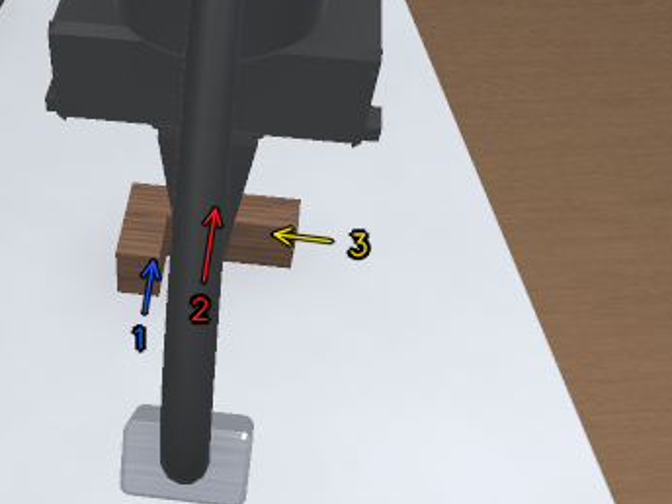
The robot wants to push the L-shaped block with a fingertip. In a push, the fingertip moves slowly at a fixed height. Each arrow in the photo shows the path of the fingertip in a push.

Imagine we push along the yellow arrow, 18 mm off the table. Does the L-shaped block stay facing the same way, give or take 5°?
Yes
